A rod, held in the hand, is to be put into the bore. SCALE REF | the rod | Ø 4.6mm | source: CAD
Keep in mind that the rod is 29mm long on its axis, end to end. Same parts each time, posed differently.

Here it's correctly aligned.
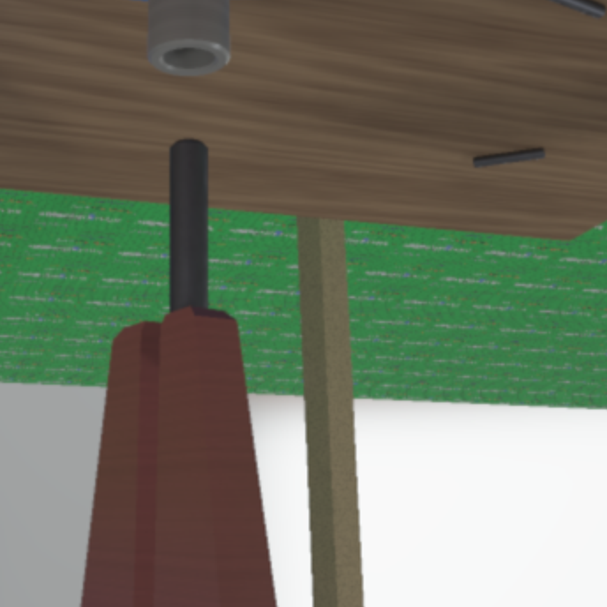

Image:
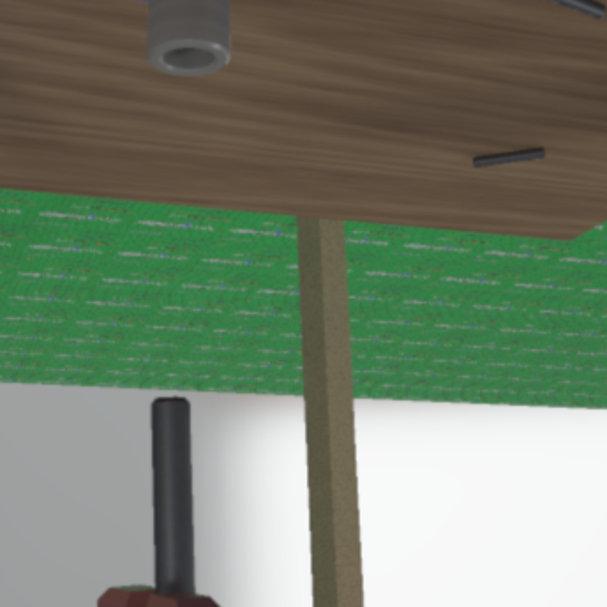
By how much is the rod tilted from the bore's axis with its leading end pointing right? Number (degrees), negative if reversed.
-1.7
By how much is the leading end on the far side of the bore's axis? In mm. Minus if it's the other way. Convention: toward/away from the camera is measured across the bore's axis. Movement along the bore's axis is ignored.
2
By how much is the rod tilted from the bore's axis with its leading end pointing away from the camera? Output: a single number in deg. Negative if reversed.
-2.0
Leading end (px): (170, 397)
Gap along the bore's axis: 42 mm

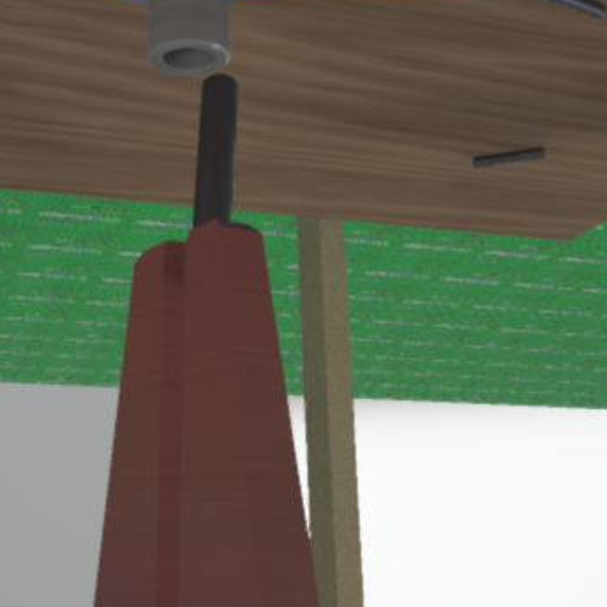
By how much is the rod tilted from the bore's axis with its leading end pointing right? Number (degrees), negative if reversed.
3.6
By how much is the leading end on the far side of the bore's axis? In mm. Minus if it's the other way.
2
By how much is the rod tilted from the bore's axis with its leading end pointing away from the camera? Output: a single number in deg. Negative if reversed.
7.6
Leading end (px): (220, 80)
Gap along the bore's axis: 2 mm

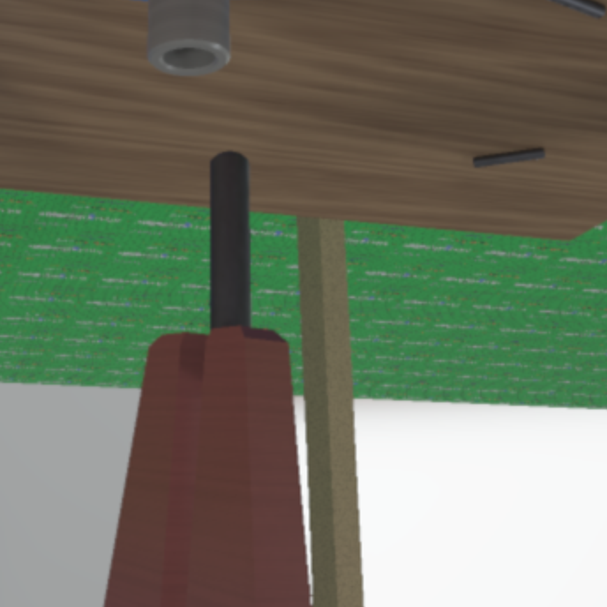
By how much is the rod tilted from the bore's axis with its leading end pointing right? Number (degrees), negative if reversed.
0.2
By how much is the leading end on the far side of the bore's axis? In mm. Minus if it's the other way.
-3
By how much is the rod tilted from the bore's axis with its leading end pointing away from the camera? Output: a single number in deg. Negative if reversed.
6.8
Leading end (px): (229, 157)
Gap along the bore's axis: 14 mm

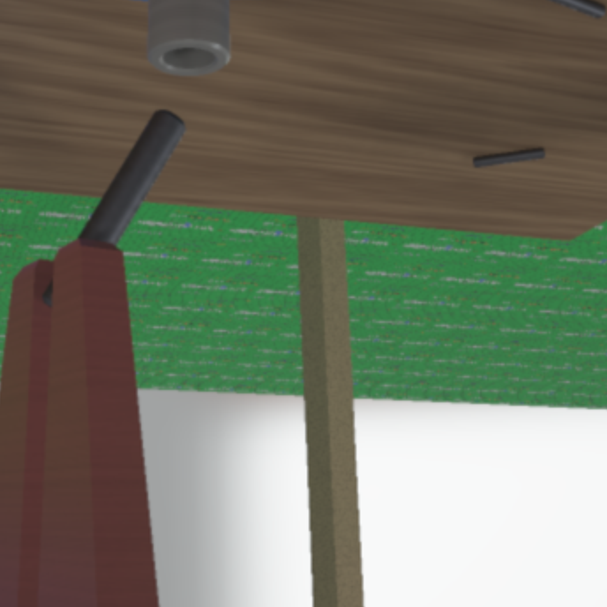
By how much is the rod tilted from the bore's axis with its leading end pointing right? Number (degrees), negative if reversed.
30.4
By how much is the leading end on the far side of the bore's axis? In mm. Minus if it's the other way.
4
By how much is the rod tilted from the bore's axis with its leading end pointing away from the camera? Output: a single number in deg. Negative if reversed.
-4.0
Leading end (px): (172, 116)
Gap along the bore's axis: 6 mm

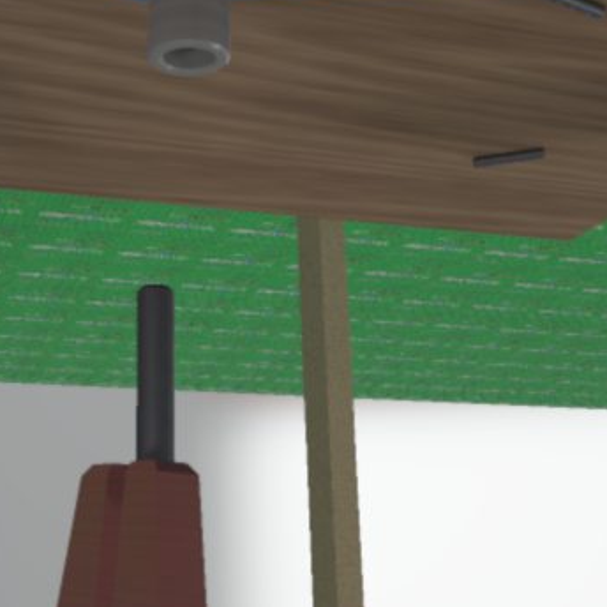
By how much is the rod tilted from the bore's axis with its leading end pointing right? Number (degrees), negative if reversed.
-0.2
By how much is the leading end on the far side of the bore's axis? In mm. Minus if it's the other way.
7
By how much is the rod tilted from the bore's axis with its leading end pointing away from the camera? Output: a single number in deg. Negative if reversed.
1.3
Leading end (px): (155, 286)
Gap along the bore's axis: 27 mm

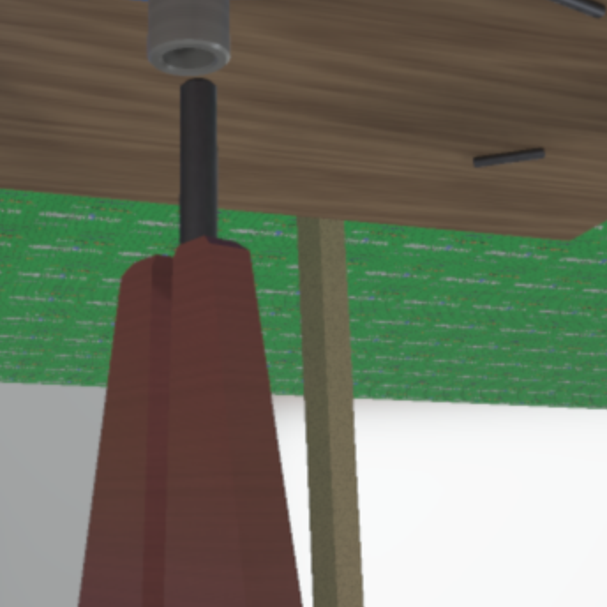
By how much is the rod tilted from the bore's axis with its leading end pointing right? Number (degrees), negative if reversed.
0.0
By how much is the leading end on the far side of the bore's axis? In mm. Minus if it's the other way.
1
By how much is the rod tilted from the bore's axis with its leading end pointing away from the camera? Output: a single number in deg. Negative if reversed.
0.3
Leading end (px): (198, 83)
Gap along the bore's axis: 3 mm

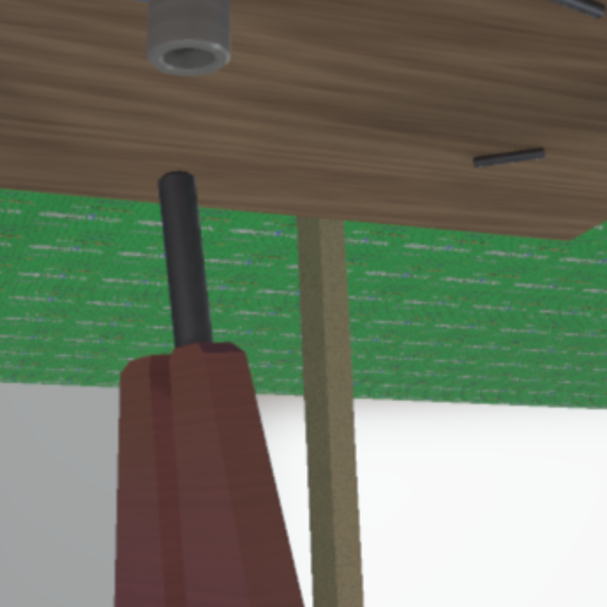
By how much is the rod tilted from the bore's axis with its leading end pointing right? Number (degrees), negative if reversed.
-5.9
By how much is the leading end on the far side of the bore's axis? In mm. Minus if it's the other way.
2
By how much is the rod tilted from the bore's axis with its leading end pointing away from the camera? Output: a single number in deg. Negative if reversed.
0.9
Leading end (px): (175, 175)
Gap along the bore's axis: 14 mm
